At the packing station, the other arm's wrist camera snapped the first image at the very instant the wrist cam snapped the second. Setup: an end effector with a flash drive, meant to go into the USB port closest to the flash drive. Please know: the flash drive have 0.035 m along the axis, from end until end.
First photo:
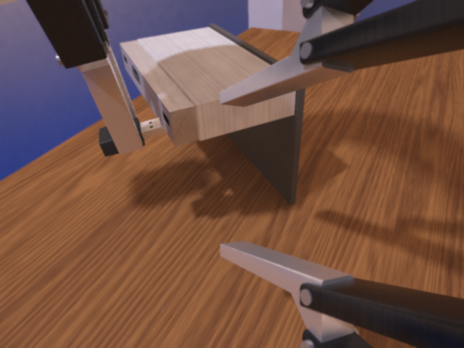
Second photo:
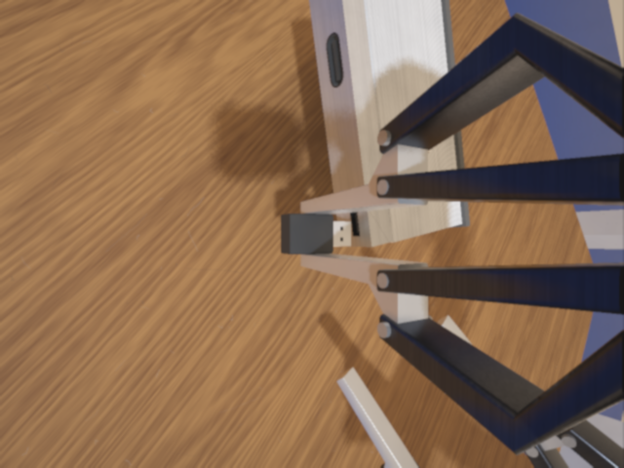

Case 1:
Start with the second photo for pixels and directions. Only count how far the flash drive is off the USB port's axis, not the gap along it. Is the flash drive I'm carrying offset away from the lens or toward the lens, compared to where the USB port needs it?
It's offset away from the lens.
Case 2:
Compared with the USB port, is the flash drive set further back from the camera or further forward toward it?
Further back
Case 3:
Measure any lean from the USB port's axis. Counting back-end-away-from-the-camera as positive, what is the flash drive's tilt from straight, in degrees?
6.1 degrees
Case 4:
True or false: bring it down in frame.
False
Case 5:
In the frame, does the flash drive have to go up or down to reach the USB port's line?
It has to go up in the frame.
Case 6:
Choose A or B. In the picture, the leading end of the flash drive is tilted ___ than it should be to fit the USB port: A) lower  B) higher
A
